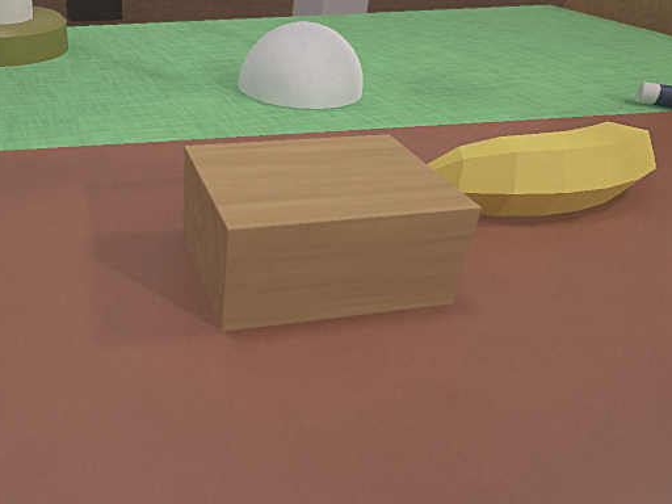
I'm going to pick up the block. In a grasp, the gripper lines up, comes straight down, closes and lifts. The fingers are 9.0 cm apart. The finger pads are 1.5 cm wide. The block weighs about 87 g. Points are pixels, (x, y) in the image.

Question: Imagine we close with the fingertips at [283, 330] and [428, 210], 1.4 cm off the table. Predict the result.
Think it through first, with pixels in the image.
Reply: Way in: clear.
The fingers overlap it by 2.0 cm from their tips.
They meet a corner or a slope.
That's too steep for friction to hold.
Answer: It slips out as the fingers close.
